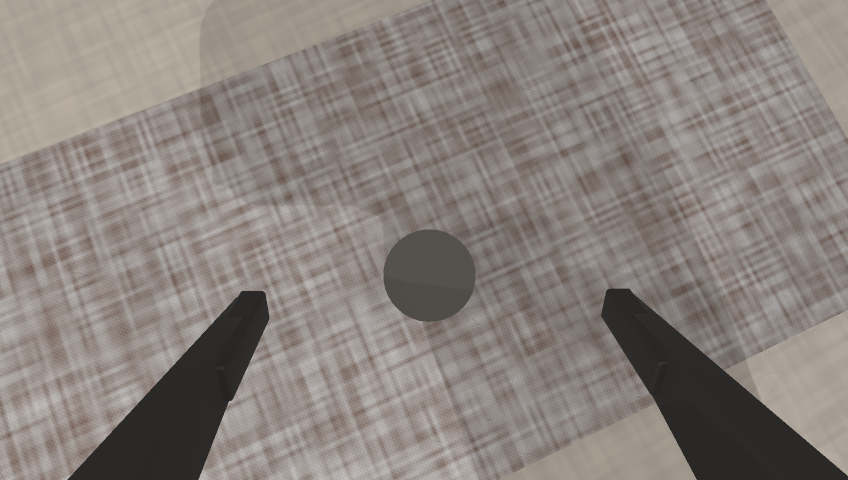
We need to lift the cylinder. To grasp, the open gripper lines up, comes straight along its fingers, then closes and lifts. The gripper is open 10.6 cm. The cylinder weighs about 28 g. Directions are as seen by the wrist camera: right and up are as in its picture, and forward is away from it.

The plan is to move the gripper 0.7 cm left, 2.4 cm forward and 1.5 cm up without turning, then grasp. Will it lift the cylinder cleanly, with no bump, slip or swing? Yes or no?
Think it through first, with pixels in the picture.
Open fingertips: (272, 254) and (560, 252)
Their height above the table: 3.4 cm
Way in: clear.
The fingers overlap it by 0.6 cm from their tips.
Width at the pads: 3.2 cm
Once gripped, the pads press on it about 5° from head-on.
Weight: about 28 g
Center of mass: (427, 278)
The pads can hold that.
Answer: Yes

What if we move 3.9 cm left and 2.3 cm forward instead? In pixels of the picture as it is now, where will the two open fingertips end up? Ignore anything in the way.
(180, 296) and (472, 294)

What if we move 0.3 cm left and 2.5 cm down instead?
(257, 385) and (592, 381)
